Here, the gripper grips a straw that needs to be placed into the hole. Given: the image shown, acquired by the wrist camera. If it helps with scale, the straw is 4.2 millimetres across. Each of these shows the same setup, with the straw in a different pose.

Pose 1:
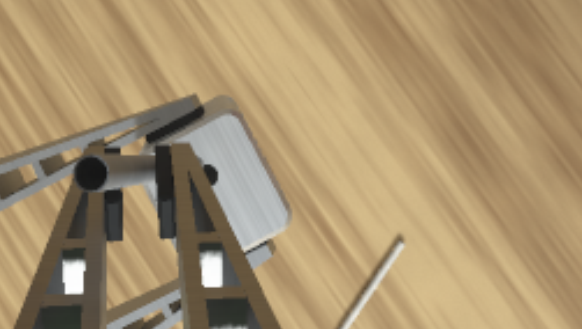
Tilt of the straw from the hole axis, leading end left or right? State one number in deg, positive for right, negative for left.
5

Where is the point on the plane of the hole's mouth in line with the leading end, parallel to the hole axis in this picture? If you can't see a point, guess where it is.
[194, 160]

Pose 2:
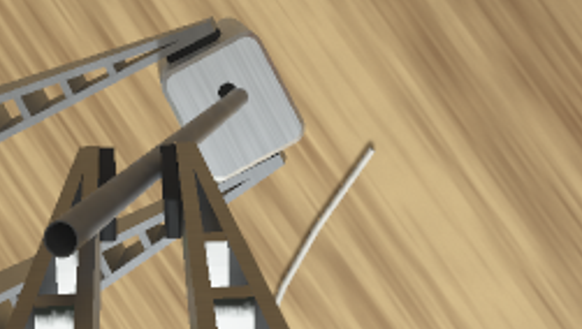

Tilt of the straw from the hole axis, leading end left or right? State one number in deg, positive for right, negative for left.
15

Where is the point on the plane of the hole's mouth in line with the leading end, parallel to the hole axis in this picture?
[228, 80]

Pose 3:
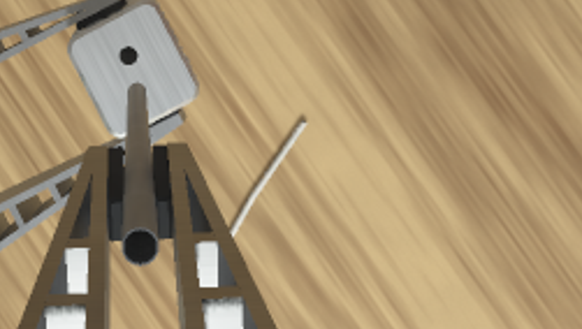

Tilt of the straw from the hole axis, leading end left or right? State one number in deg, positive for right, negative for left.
0

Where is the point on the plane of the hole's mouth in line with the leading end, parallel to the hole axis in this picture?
[135, 65]
